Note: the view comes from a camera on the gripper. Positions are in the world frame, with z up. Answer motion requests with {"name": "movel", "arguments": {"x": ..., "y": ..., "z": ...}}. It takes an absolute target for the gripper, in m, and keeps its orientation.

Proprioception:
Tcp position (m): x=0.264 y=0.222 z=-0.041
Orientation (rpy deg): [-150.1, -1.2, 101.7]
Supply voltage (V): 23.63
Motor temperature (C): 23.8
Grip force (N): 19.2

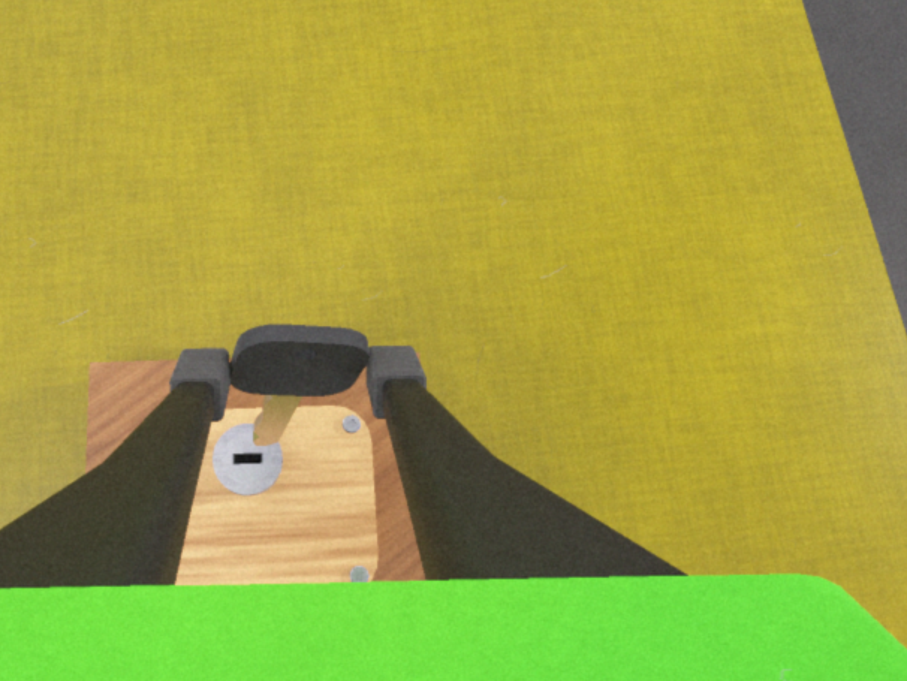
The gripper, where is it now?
x=0.264 y=0.222 z=-0.041

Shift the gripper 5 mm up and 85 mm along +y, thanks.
{"name": "movel", "arguments": {"x": 0.264, "y": 0.307, "z": -0.036}}
